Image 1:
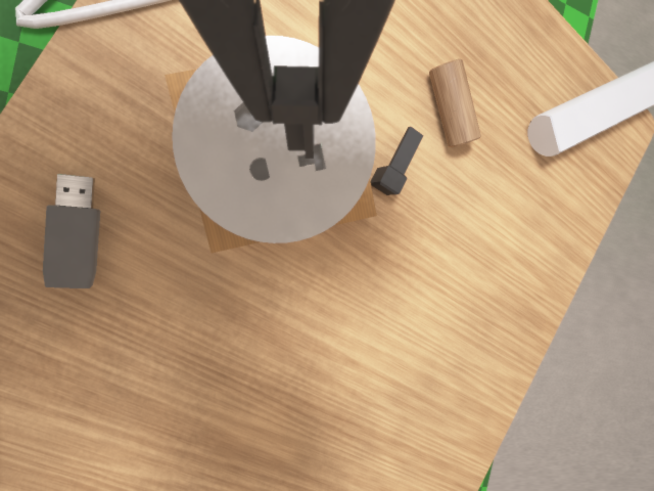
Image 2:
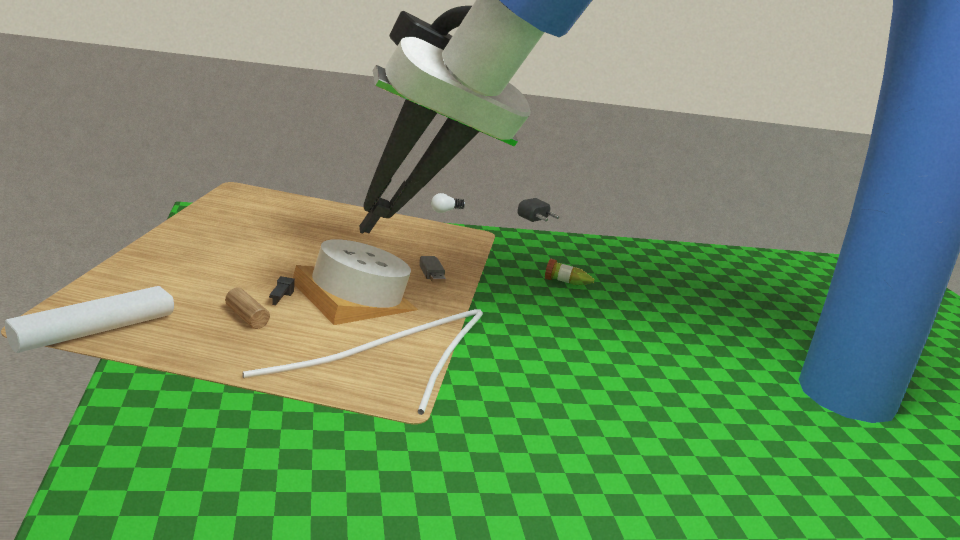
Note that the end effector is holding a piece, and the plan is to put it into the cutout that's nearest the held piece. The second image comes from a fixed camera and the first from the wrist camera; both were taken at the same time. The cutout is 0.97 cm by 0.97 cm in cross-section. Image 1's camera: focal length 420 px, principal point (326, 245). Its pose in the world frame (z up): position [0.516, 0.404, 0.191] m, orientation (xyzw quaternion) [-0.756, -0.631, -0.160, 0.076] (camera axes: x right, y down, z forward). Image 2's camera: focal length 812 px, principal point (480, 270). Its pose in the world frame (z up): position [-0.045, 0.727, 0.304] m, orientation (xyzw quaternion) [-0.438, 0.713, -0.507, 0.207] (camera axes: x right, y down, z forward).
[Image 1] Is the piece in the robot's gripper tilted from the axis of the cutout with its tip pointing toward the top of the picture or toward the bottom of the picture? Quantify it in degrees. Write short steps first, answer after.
Tip at (301, 146)
30 mm back along its center line: (296, 89)
If it were straight, that would be at (308, 136)
The difference has a component of 48.1 px toward the top of the picture
At about 4.0 px/mm, that's 48.1 / 4.0 = 12.0 mm
Its back end leans asin(12.0 / 30) = 24° that way, so its tip points toward the bottom of the picture
Answer: Down, 24°
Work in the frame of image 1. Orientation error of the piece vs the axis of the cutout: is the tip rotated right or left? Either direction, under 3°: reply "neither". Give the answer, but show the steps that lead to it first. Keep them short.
Tip at (301, 146)
30 mm back along its center line: (296, 89)
If it were straight, that would be at (308, 136)
The difference has a component of 11.7 px left
At about 3.86 px/mm, that's 11.7 / 3.86 = 3.0 mm
Its back end leans asin(3.0 / 30) = 6° that way, so its tip points right
Answer: Right
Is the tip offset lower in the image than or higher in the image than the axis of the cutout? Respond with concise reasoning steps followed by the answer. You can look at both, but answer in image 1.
Tip at (301, 146), cutout at (311, 158)
Gap along the axis ≈ 21.1 mm
Pushed straight in, it lands at (297, 151)
Its miss has a component of 6.8 px toward the top of the picture
Scale that way ≈ 2.7 px/mm
Offset = 6.8 / 2.7 = 2.5 mm
Answer: Higher
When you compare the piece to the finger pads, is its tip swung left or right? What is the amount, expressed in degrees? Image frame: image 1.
0°
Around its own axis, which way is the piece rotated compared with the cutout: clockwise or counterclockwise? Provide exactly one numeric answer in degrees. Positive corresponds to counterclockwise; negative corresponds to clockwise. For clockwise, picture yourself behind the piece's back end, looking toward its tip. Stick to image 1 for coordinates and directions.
-14
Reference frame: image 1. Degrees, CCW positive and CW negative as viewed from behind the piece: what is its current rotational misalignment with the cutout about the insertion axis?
-14°
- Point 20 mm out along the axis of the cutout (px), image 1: (316, 155)
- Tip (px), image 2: (364, 230)
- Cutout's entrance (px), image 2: (350, 252)
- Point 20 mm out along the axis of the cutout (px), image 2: (357, 229)
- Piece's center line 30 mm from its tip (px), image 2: (382, 204)
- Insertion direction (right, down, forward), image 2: [-0.32, 0.91, 0.26]
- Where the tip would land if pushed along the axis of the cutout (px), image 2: (356, 254)
